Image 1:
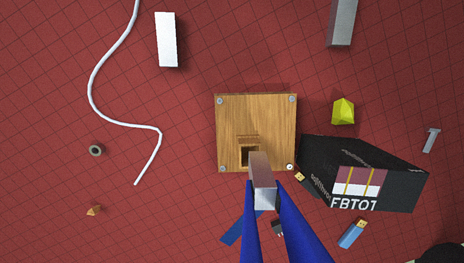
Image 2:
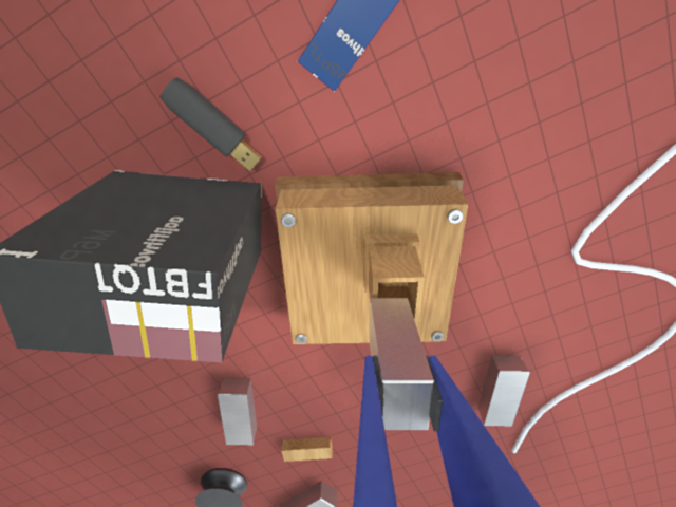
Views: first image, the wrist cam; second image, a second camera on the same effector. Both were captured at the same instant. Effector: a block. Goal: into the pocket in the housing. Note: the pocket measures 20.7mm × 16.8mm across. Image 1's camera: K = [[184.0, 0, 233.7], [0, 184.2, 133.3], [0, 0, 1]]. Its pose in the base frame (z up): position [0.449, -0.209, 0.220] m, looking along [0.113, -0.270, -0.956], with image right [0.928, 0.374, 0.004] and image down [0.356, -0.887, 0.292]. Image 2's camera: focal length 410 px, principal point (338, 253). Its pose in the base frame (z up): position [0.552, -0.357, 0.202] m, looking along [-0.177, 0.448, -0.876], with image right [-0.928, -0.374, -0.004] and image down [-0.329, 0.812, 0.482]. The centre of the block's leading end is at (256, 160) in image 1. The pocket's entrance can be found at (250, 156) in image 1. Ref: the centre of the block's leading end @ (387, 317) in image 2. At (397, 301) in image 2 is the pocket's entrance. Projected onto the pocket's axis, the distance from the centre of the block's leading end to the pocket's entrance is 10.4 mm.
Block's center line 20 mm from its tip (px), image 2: (393, 347)
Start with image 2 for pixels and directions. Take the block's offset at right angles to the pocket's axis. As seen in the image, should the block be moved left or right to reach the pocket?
Right
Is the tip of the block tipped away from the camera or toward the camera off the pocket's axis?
Away
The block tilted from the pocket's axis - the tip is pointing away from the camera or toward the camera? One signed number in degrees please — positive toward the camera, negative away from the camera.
-11
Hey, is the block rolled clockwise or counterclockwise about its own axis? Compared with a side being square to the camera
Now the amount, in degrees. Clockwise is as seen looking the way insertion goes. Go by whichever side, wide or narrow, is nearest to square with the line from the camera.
13° clockwise
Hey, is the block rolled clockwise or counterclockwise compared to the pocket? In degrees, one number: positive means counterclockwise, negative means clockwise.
-2
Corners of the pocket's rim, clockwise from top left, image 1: (241, 146), (258, 145), (258, 166), (241, 166)
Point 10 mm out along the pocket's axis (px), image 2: (399, 317)
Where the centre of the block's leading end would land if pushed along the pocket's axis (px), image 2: (385, 301)
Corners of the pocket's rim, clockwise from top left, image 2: (378, 282), (418, 281), (414, 318), (376, 319)
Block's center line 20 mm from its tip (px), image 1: (259, 173)
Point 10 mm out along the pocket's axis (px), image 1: (250, 160)
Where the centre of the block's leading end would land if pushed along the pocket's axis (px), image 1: (255, 156)
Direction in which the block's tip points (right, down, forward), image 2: [0.00, -0.39, 0.92]
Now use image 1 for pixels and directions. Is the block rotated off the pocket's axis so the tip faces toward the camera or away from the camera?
Toward
